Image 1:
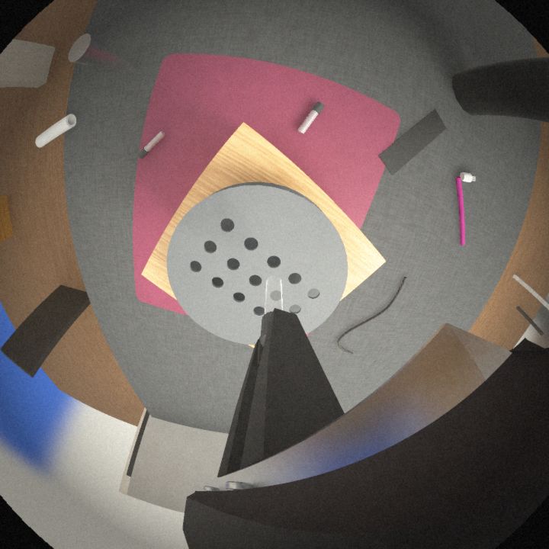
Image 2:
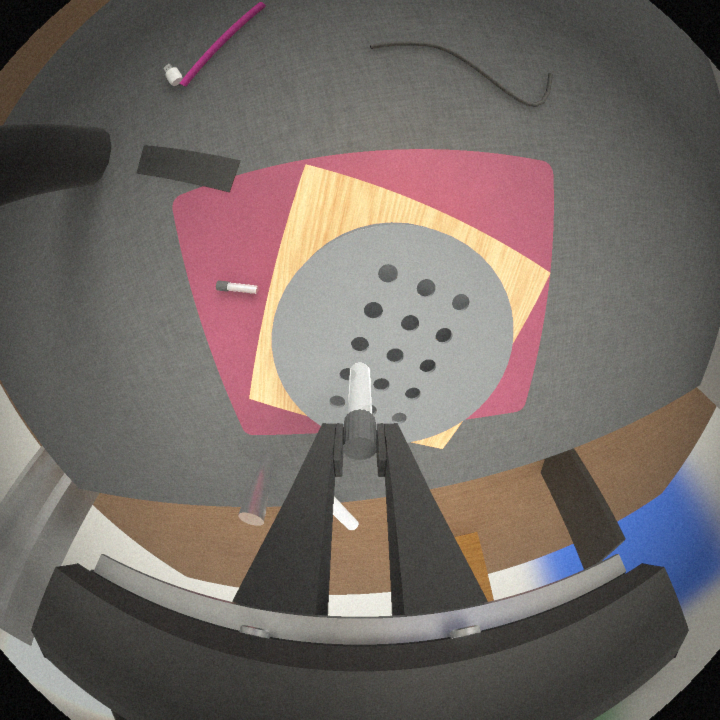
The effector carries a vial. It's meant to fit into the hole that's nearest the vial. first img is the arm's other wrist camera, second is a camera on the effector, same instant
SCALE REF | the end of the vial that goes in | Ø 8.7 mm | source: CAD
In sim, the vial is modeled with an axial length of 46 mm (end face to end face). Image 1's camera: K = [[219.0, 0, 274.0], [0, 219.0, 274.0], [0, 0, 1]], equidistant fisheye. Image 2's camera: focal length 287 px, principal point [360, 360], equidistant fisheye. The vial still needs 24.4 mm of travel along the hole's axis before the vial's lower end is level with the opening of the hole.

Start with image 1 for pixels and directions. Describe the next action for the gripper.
It's lined up and straight, so push it straight in.
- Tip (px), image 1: [273, 281]
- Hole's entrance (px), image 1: [273, 261]
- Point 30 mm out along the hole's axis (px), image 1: [273, 286]
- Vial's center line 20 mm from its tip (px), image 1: [273, 302]
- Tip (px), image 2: [359, 370]
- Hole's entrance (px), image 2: [359, 344]
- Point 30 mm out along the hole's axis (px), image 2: [359, 377]
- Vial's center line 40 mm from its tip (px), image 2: [359, 435]
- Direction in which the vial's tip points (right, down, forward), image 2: [0.00, -0.50, 0.87]
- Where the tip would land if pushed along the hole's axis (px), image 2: [359, 344]
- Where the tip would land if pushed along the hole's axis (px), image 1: [273, 262]
